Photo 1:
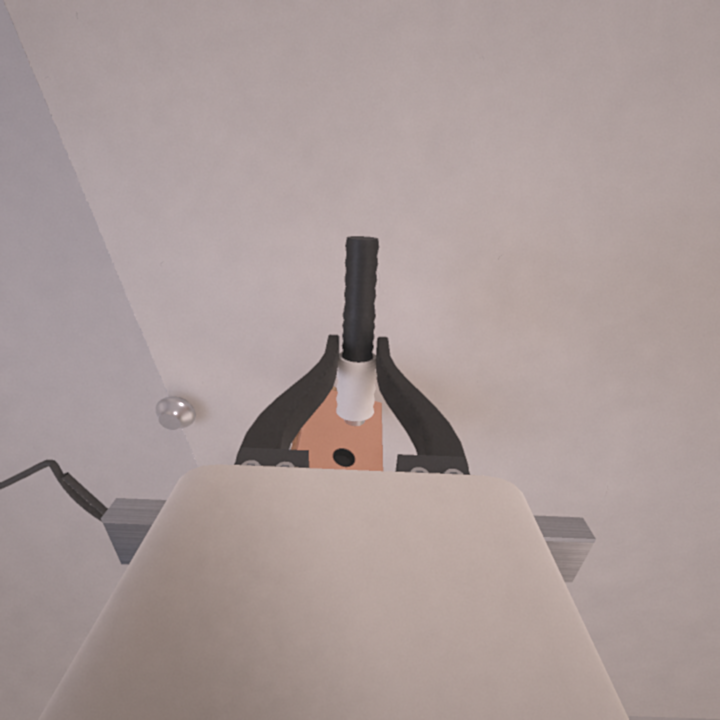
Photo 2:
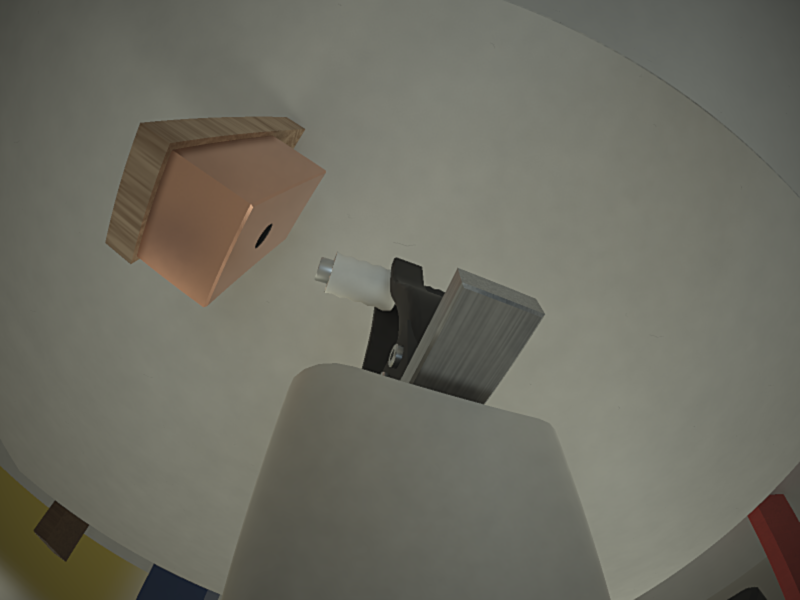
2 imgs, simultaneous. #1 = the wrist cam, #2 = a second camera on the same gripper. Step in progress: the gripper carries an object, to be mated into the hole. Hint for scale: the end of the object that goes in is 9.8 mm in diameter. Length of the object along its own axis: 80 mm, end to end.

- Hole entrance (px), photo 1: (344, 457)
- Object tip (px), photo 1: (354, 420)
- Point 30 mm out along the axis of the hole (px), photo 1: (361, 414)
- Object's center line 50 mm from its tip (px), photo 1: (359, 316)
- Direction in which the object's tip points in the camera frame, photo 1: [-0.04, 0.91, 0.42]
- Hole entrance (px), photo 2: (263, 236)
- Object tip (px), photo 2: (317, 268)
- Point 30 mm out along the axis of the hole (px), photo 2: (324, 277)
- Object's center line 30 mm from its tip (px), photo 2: (388, 290)
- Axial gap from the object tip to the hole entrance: 25.8 mm
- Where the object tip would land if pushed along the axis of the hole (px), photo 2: (265, 232)
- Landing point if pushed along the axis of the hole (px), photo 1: (340, 456)
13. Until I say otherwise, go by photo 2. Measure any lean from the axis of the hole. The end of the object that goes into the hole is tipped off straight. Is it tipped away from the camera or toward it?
toward
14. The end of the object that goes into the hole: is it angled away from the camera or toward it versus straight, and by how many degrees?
Toward the camera, 2°
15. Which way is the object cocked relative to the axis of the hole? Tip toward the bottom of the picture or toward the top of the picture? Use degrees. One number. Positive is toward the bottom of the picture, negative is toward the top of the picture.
17
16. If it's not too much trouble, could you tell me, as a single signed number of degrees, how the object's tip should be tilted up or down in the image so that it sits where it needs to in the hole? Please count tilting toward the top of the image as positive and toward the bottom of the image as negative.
+17°
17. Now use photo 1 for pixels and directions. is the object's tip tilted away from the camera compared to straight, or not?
no
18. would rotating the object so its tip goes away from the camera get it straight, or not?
yes
